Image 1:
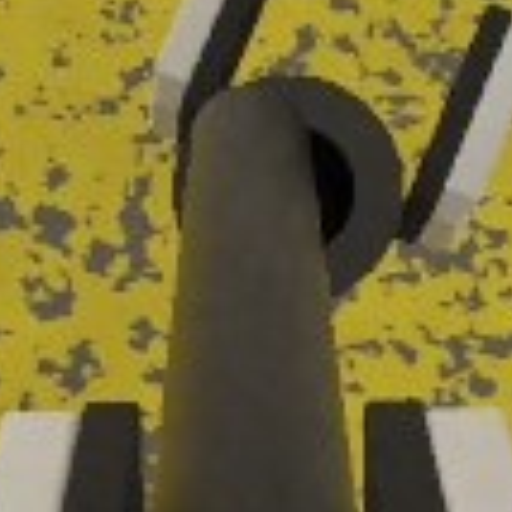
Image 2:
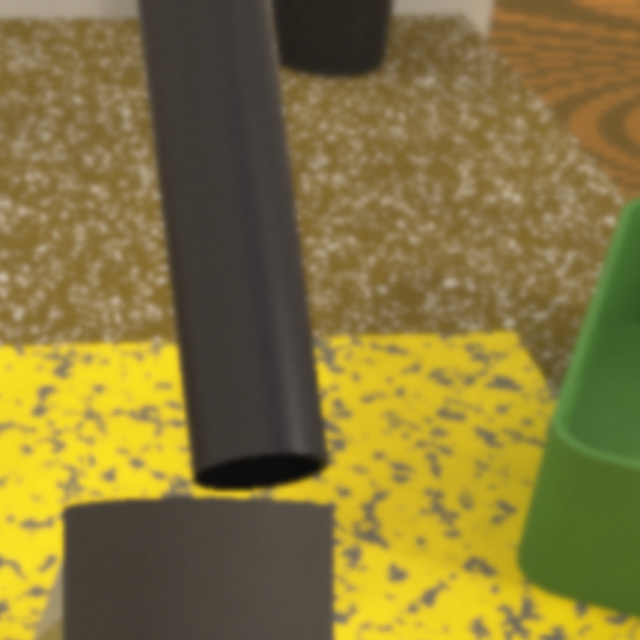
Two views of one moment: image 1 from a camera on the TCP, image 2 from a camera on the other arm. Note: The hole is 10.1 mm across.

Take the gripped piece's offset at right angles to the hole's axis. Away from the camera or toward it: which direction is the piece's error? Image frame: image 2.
Toward the camera.
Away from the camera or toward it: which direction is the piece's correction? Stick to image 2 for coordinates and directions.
Away from the camera.
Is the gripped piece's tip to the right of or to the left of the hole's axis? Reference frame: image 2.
right
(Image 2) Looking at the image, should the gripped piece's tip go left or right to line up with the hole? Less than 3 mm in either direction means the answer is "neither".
left
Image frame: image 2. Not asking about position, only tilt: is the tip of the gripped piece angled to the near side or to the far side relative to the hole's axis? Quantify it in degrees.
near side, 9°
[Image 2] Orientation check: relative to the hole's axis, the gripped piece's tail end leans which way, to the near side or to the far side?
far side
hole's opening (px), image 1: (287, 190)
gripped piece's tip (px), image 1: (249, 141)
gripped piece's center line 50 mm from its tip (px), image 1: (251, 288)
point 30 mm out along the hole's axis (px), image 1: (274, 188)
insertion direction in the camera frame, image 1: [0.08, -0.06, 1.00]
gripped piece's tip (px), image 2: (260, 472)
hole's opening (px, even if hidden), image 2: (198, 509)
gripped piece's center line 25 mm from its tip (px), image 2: (215, 104)
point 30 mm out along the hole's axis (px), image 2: (198, 44)
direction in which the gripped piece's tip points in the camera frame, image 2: [0.11, 0.98, -0.14]
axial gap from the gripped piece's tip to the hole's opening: 0.2 cm
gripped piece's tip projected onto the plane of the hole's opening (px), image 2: (260, 506)
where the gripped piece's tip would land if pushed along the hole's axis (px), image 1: (250, 142)
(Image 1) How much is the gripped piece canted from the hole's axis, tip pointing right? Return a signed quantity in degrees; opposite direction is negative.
-2
